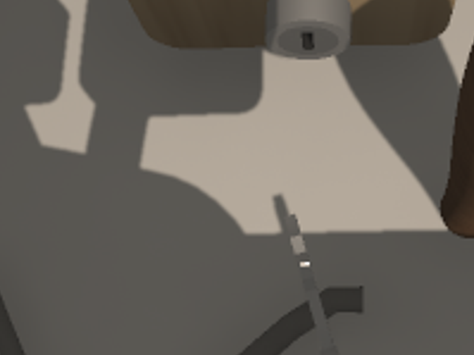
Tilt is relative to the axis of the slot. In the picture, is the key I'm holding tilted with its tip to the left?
Yes
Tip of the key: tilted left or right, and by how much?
Left by 15°
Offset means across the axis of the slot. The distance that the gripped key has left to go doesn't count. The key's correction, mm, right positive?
3.5 mm
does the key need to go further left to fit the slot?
no
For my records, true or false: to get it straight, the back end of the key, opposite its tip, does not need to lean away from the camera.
False
